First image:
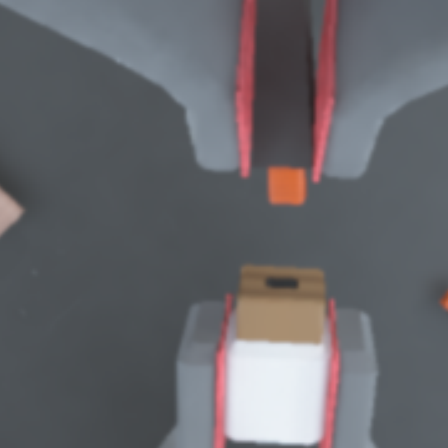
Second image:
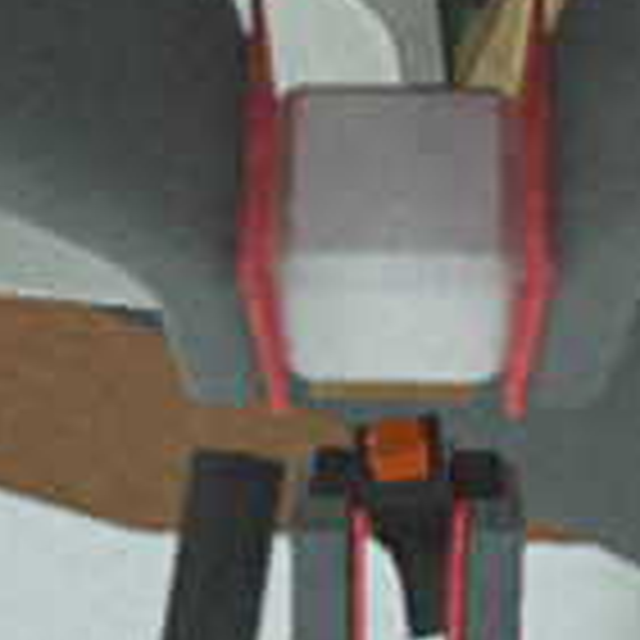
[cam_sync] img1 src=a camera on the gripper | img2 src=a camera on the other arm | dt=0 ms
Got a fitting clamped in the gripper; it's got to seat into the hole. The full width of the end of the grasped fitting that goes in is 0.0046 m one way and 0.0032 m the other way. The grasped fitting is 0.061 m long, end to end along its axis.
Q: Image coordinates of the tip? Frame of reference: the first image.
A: (287,198)

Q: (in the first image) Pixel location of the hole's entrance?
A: (282,283)

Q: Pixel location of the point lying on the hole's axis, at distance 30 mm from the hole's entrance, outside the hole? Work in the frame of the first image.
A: (295,75)

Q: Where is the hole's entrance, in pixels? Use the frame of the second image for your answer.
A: (395,333)

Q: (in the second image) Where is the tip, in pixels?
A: (395,438)

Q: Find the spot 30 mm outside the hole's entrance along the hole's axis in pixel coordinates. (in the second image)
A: (394,458)

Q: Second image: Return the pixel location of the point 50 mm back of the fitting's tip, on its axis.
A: (430,585)

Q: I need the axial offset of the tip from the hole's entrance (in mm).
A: 14.3 mm

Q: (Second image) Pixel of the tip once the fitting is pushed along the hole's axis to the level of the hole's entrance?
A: (395,376)

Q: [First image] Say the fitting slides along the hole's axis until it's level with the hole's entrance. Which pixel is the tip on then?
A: (281,294)

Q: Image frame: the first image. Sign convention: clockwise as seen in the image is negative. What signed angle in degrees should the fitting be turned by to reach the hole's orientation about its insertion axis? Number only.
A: 8

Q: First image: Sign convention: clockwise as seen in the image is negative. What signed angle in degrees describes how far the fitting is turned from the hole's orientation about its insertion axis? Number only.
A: -8

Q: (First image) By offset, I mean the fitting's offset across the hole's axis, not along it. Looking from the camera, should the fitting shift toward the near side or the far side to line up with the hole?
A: Far side

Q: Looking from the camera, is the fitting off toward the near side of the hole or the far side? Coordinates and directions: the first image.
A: Near side

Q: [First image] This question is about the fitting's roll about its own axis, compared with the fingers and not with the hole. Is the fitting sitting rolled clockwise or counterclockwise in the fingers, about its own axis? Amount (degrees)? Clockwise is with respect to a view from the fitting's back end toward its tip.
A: Clockwise, 8°

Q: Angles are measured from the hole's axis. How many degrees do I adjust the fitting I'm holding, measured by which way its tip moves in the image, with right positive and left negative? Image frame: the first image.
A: -5°

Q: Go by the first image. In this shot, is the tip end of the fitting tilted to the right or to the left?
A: It's tilted to the right.

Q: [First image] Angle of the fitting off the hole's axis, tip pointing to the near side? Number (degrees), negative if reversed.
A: -1
